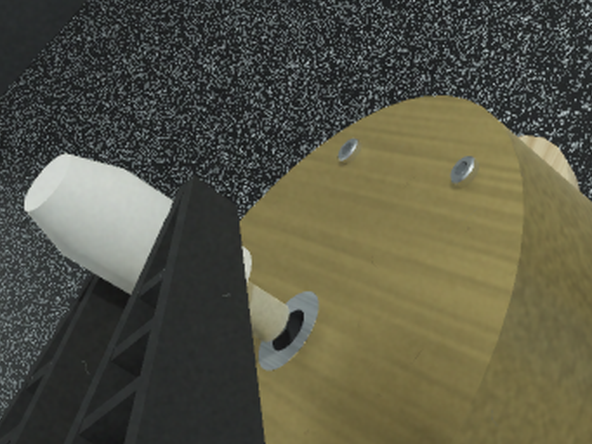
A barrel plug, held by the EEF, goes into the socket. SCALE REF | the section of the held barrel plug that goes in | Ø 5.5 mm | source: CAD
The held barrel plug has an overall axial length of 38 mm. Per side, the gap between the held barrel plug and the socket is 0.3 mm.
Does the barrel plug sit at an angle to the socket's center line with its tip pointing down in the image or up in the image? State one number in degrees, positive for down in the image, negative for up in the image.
-1

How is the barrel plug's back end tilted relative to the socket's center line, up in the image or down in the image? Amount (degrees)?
1 degree down

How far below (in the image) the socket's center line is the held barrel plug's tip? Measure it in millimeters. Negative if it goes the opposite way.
0.2

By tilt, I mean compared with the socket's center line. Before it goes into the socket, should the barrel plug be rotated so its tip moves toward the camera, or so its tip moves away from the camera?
It should be rotated so its tip moves toward the camera.

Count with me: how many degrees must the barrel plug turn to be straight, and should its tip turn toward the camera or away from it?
5 degrees, toward the camera.

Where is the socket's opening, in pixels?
(288, 330)

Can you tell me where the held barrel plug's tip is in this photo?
(278, 325)

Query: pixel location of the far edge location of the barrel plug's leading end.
(272, 321)

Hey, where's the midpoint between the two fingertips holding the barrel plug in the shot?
(170, 228)

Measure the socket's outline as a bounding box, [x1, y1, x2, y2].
[273, 309, 304, 350]

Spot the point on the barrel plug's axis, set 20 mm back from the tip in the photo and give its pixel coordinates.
(165, 255)

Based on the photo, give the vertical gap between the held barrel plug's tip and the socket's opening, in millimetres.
1.7

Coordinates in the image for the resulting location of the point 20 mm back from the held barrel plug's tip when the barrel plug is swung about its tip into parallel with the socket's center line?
(163, 249)

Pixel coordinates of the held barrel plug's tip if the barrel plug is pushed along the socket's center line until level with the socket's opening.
(287, 331)
